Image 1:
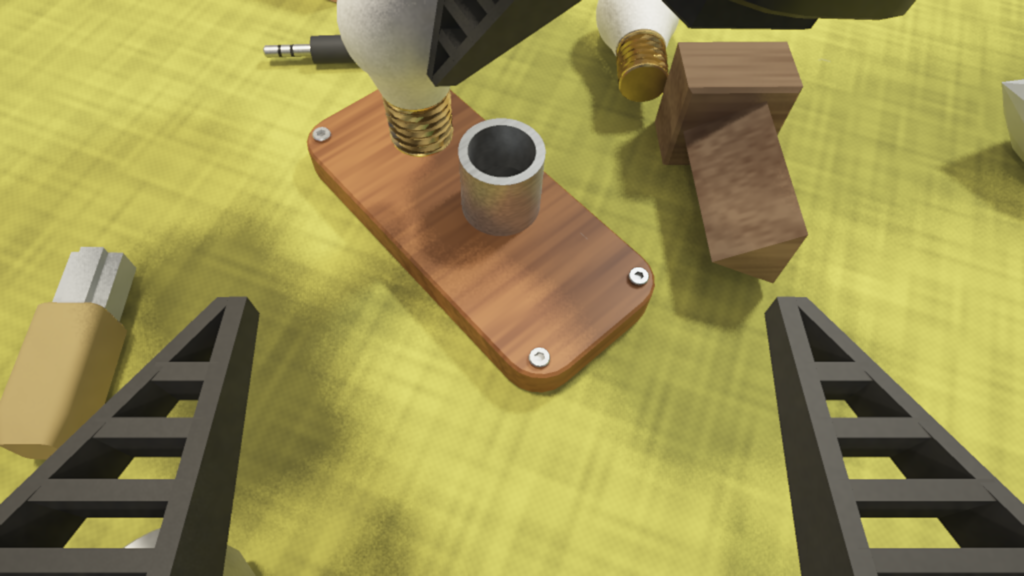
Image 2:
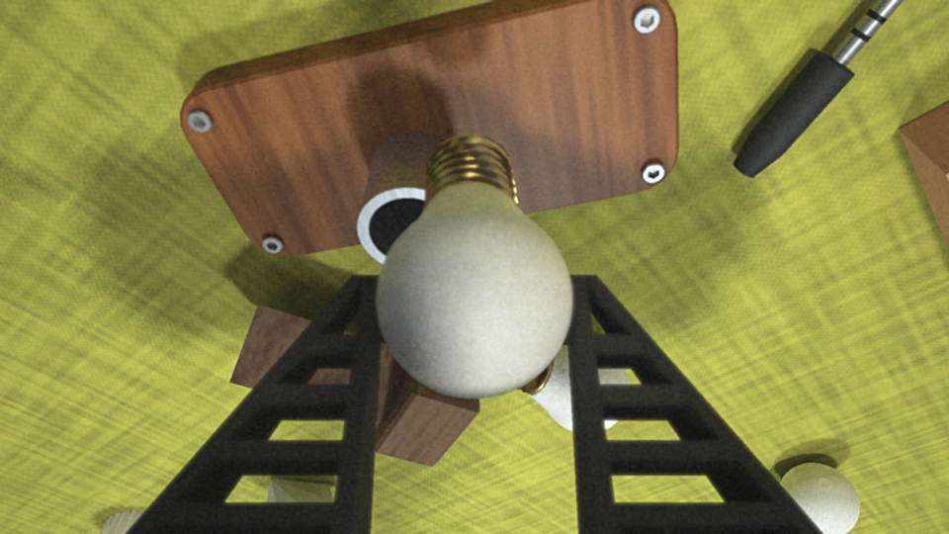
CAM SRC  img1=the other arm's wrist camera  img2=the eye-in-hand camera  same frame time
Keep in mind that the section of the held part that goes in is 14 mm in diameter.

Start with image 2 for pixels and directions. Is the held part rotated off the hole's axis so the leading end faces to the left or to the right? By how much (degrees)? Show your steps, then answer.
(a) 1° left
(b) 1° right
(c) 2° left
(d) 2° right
Leading end at (469, 170)
30 mm back along its center line: (474, 303)
If it were straight, that would be at (467, 302)
The difference has a component of 6.9 px to the right
At about 8.05 px/mm, that's 6.9 / 8.05 = 0.9 mm
Its back end leans asin(0.9 / 30) = 2° that way, so its leading end points to the left
So: c
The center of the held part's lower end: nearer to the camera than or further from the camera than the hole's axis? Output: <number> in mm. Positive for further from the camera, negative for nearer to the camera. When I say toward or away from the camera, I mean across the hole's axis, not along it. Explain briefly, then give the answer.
Image 2: leading end at (469, 170), hole at (411, 232)
Image 1: leading end at (422, 135), hole at (501, 150)
Let g be the gap along the axis, d the offset away from image 2's camera, and s the offset to the right in image 2
s ≈ 9.0 mm
In image 2 it looks -11.1 mm out along the axis: 0.63 g + 0.78 d - 0.05 s = -11.1
In image 1 it looks -17.4 mm across the axis (right is positive): 0.92 d - 0.39 s = -17.4
Solving: g = 1.8 mm, d = -15.1 mm
So: -15.1
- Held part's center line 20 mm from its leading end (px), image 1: (411, 60)
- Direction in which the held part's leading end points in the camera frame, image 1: [-0.02, 0.52, 0.85]
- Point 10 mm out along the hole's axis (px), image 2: (406, 269)
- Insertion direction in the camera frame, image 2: [0.00, -0.67, 0.75]
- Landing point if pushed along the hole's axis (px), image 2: (469, 164)
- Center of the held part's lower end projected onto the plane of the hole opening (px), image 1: (422, 140)
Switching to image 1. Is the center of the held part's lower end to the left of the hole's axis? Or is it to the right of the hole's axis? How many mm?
Left, 17.2 mm
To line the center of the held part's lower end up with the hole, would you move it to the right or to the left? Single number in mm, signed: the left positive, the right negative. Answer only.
-17.2
